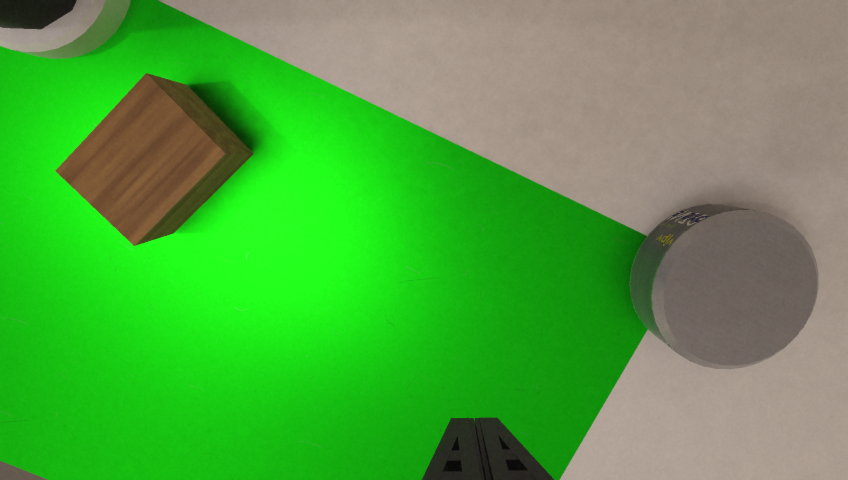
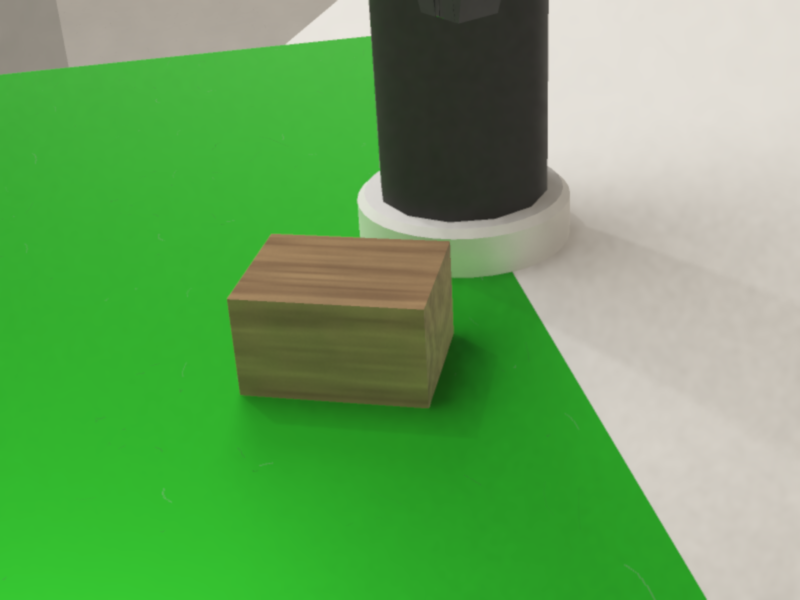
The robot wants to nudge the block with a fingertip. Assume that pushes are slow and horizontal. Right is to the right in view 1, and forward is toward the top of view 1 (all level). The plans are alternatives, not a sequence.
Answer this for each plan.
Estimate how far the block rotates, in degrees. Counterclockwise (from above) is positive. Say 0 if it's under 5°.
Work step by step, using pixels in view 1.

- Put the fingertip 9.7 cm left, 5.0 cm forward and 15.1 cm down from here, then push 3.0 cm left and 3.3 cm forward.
Center of mass: [161, 161]
Path: [262, 181] to [201, 116]
Looking along the push, its line passes 3.1 cm right of the center of mass.
Pushing on the right turns it counterclockwise.
Answer: 43

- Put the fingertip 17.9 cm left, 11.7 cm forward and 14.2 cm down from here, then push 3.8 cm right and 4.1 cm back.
Center of mass: [161, 161]
Path: [79, 43] to [166, 129]
Looking along the push, its line passes 1.5 cm left of the center of mass.
Pushing on the left turns it clockwise.
Answer: -29

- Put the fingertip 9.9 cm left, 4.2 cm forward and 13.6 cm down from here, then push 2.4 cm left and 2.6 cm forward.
Center of mass: [161, 161]
Path: [250, 199] to [198, 146]
Looking along the push, its line passes 2.3 cm right of the center of mass.
Pushing on the right turns it counterclockwise.
Answer: 23

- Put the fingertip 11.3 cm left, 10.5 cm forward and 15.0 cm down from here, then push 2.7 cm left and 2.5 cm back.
Center of mass: [161, 161]
Path: [223, 71] to [174, 122]
Looking along the push, its line passes 1.0 cm right of the center of mass.
Pushing on the right turns it counterclockwise.
Answer: 17

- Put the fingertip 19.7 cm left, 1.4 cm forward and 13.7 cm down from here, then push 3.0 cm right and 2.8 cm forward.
Center of mass: [161, 161]
Path: [64, 251] to [117, 197]
The line of the push goes through the center of mass.
That leaves almost no lever to turn it.
Answer: 0
